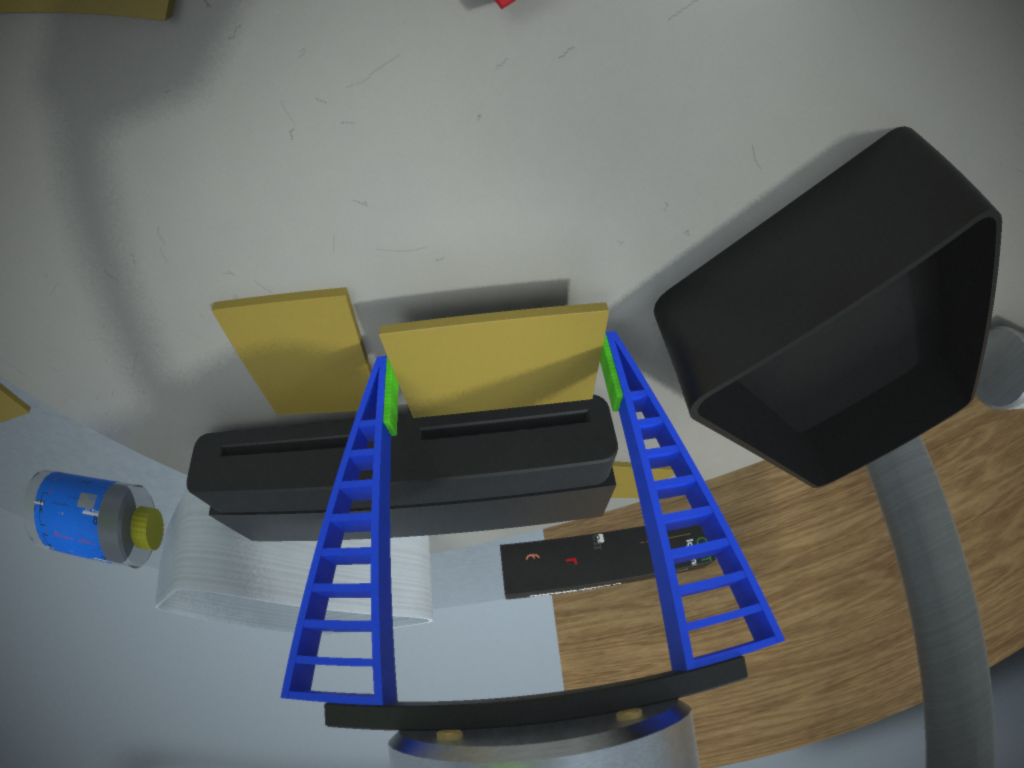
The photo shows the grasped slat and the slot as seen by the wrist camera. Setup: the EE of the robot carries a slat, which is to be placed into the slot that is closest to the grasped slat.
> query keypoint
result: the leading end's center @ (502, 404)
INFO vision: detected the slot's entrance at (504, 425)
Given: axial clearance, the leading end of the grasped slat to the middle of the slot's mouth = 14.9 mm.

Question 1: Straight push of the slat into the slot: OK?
Yes. It's lined up and straight, so slide it straight in.
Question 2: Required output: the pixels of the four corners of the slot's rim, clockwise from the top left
(420, 429), (587, 411), (589, 420), (420, 439)
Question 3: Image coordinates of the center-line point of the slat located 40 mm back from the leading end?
(494, 329)
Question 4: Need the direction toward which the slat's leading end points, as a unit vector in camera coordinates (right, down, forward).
[0.04, 0.56, 0.83]
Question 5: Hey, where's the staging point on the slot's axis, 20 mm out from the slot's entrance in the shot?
(501, 396)
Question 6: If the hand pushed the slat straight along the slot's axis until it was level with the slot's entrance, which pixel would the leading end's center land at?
(504, 425)
